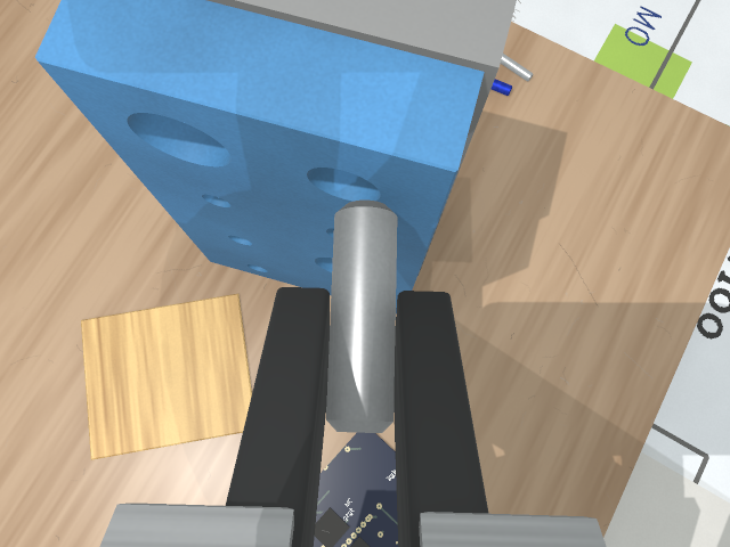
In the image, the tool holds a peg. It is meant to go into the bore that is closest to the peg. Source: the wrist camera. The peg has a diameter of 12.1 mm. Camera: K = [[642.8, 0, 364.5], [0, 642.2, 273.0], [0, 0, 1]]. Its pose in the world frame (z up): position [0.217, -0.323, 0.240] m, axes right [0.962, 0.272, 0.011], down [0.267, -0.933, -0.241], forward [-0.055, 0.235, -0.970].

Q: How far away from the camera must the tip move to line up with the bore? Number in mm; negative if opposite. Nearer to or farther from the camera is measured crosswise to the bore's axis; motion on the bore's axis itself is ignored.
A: -0.1

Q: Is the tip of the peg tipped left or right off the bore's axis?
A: Left

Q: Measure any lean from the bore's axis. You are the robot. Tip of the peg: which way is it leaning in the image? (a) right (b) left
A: b

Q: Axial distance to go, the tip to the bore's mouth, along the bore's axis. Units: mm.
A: 2.8 mm

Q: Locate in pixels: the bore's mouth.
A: (343, 185)

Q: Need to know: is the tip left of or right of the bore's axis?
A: Right

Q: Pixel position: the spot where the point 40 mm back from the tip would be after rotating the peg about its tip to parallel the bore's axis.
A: (305, 411)

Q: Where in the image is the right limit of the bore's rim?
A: (380, 197)

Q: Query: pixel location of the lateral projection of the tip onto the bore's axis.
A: (339, 198)

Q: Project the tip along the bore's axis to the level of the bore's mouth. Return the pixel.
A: (370, 194)

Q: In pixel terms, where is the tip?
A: (366, 207)

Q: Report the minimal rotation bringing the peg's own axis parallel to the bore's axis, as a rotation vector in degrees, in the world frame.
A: [-1, 0, -14]

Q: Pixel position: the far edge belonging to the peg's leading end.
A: (363, 213)
